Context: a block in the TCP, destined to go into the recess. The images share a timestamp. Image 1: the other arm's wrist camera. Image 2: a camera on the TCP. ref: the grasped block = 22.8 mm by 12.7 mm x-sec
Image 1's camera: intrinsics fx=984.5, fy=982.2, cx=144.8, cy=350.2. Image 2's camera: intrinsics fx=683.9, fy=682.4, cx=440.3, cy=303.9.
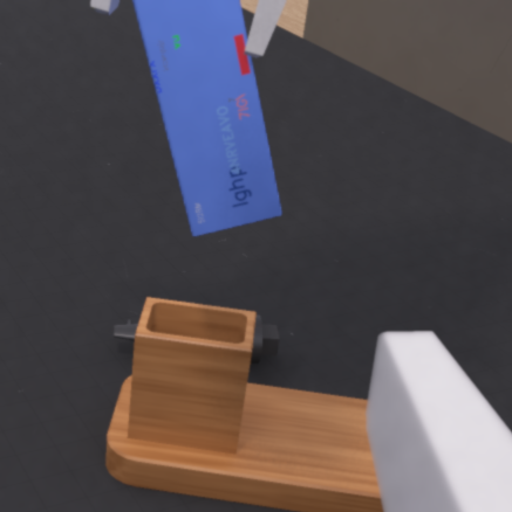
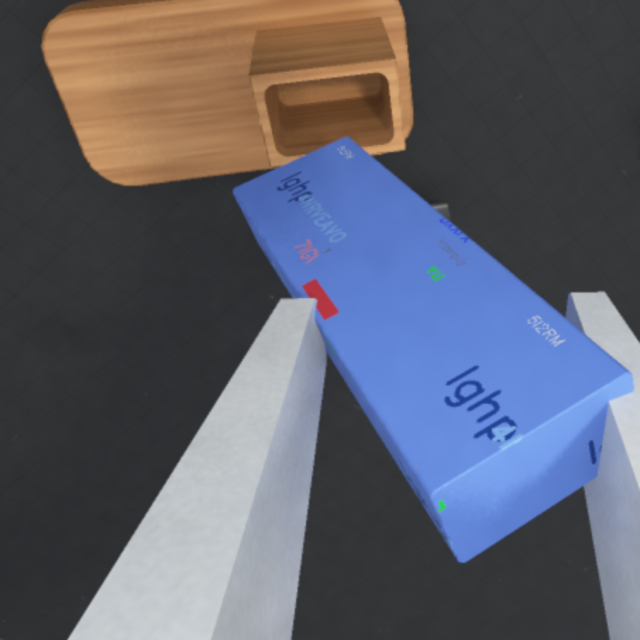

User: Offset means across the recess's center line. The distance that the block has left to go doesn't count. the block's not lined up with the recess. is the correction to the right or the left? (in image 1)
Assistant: to the left
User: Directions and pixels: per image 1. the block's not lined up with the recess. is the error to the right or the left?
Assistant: to the right
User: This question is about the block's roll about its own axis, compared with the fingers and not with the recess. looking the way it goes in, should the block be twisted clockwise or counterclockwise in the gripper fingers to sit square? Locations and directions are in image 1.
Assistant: clockwise
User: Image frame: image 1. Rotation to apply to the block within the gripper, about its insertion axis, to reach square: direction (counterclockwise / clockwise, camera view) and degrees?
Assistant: clockwise, 14°
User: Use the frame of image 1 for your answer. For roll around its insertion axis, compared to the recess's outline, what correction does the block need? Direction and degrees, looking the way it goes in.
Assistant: Clockwise 11°
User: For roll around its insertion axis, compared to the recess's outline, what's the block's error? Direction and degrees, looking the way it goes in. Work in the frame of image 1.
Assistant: Counterclockwise 11°
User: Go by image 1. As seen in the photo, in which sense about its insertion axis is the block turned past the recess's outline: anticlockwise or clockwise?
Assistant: anticlockwise
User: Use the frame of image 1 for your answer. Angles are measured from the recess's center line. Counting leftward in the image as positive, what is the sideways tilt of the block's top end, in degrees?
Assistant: 18°
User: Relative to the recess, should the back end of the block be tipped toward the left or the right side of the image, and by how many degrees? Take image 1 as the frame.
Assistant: Toward the right side, 18 degrees
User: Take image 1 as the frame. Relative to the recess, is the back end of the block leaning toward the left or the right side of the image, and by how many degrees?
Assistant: Toward the left side, 18 degrees
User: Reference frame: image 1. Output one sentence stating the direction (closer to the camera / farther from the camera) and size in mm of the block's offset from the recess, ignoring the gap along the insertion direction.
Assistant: The block is 0.9 mm farther from the camera.
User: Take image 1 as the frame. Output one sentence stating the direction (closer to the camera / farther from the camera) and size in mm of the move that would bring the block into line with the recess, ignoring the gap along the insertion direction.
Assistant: Move it 0.9 mm closer to the camera.
